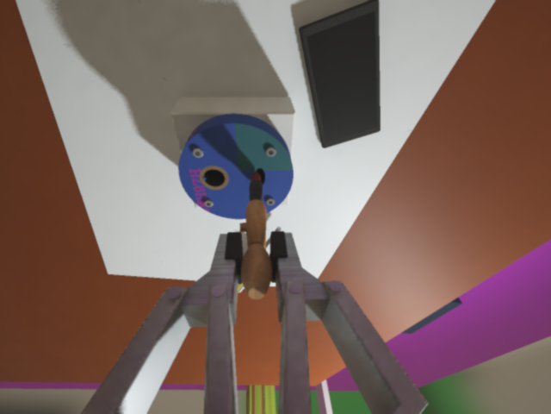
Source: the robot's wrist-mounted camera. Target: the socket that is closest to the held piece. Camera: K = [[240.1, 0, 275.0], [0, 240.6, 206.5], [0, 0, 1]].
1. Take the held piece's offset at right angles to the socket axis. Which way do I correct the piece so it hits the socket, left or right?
right
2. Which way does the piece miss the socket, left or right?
left
